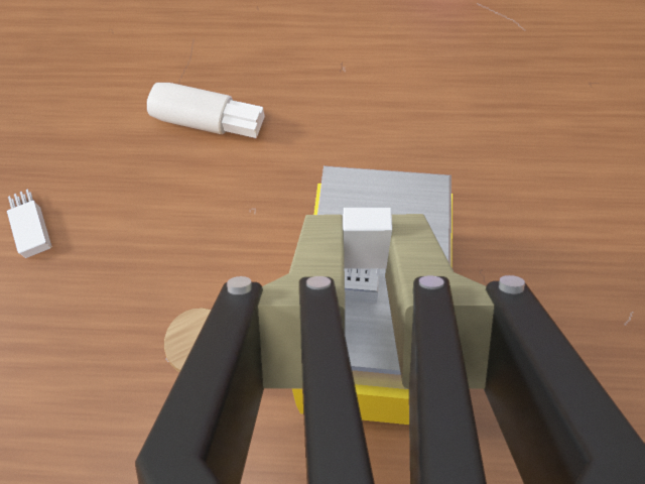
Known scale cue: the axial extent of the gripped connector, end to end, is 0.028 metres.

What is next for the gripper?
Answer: Roll the gripped connector 6° clockwise, as seen from its rear end. Move the gripped connector 2.7 mm left and 2.6 mm away from the camera. Then guide it straight in.
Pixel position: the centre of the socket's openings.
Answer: [353, 274]
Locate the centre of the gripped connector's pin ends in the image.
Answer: [363, 270]
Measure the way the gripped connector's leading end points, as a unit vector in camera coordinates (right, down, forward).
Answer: [0.02, 0.48, 0.88]
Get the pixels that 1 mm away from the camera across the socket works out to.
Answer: 3.2
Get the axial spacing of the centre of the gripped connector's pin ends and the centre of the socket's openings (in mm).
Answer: 8.5 mm
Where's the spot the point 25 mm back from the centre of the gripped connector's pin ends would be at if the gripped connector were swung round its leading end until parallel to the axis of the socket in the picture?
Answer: [367, 224]
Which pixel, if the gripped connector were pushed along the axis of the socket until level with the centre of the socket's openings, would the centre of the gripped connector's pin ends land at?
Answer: [362, 283]
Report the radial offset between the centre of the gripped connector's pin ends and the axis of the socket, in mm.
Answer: 3.7 mm
